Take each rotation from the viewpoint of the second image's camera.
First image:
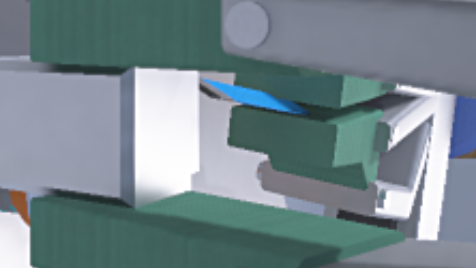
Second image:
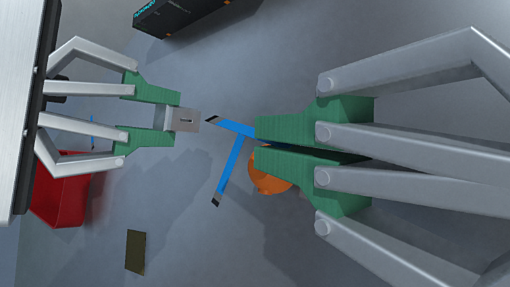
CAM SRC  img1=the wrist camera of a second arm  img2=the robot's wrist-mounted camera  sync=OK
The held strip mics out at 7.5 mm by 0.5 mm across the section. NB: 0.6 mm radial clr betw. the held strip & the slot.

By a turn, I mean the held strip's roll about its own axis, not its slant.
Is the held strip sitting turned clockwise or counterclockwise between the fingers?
counterclockwise
